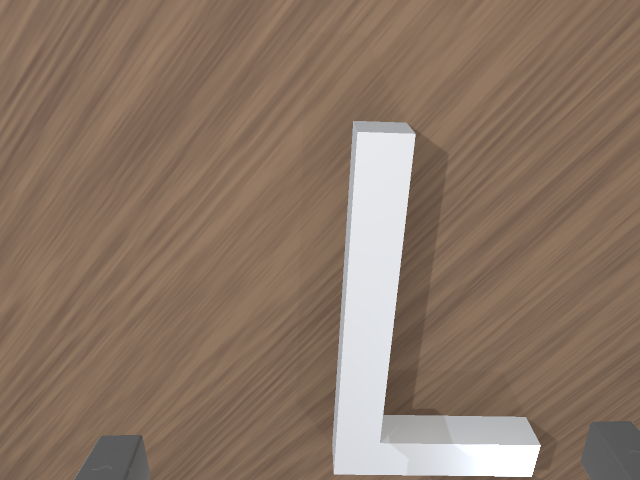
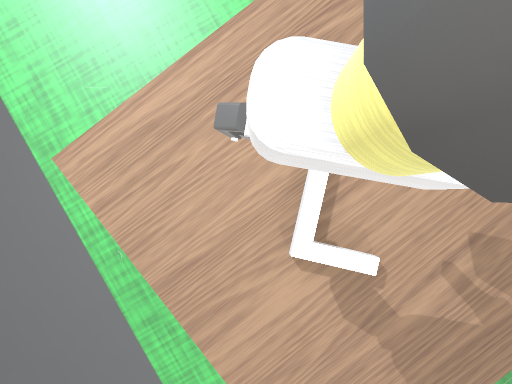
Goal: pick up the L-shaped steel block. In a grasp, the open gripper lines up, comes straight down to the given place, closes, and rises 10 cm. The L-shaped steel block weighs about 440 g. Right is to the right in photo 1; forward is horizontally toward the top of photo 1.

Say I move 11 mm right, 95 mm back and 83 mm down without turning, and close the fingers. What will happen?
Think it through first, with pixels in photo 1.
Open fingertips: (257, 466) and (470, 460)
Their height above the table: 7 mm
Way in: a finger hits the L-shaped steel block at (496, 464).
Answer: A finger hits the L-shaped steel block on the way in.

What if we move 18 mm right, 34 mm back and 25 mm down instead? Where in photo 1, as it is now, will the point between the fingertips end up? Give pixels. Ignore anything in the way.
(419, 466)

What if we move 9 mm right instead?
(410, 450)

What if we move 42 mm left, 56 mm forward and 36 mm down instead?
(173, 142)

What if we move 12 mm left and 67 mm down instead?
(308, 287)

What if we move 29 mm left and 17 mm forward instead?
(219, 385)

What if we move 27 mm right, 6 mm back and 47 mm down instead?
(440, 339)
